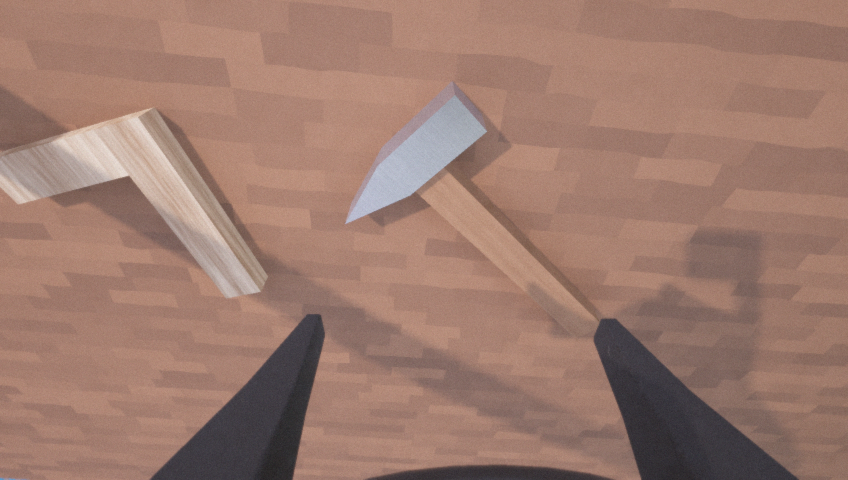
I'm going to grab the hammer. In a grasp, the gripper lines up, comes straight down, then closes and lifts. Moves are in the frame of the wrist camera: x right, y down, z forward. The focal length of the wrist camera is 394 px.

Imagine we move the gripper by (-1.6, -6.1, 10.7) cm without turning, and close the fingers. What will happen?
It's held firmly, and lifts cleanly.
